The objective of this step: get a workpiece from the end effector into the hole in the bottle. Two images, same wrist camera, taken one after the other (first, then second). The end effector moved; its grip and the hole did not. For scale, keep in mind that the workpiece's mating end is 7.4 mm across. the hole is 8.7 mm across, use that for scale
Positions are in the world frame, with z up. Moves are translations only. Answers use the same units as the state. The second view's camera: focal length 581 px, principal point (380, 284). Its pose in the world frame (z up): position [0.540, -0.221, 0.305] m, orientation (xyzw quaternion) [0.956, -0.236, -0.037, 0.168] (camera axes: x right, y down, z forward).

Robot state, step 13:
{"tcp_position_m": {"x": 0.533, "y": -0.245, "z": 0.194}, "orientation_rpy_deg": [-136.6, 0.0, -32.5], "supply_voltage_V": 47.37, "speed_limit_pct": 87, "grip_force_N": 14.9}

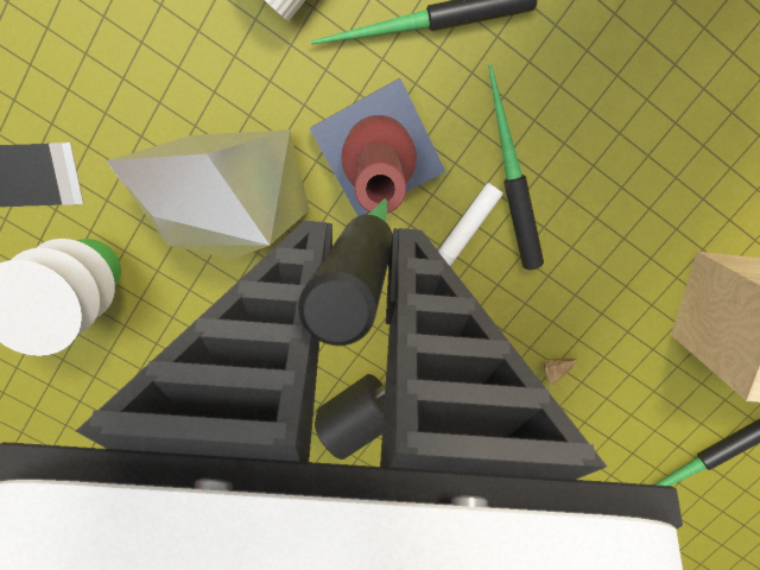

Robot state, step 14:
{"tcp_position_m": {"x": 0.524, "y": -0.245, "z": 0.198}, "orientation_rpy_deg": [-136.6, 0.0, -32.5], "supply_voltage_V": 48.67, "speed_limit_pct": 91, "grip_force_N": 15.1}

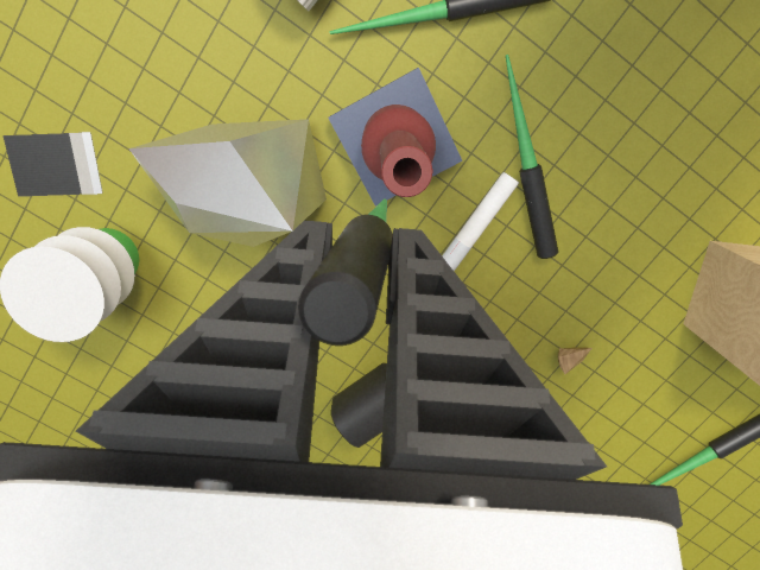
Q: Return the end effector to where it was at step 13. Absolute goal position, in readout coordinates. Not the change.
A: {"x": 0.533, "y": -0.245, "z": 0.194}

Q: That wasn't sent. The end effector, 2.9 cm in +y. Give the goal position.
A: {"x": 0.524, "y": -0.216, "z": 0.198}
